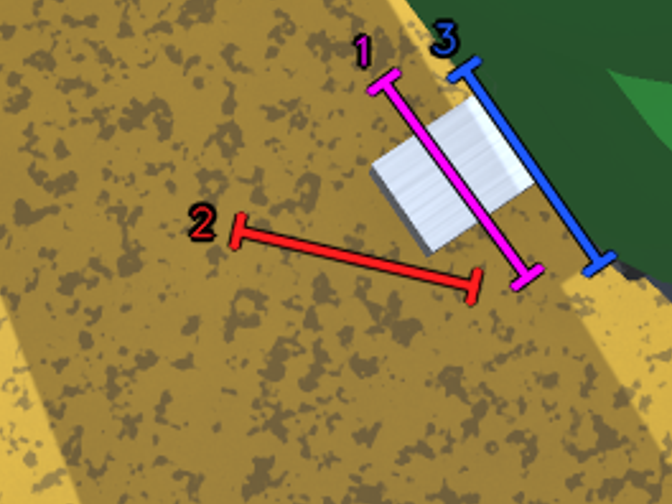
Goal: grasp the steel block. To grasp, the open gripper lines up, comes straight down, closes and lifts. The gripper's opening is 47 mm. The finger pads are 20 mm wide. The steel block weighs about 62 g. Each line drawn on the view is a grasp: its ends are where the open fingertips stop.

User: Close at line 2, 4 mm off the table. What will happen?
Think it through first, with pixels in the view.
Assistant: Open fingertips: (237, 231) and (474, 286)
Way in: clear.
The fingers overlap it by 10 mm from their tips.
They only catch its edge, so the first finger pushes it aside.
Answer: A finger catches its edge, and pushes it aside.
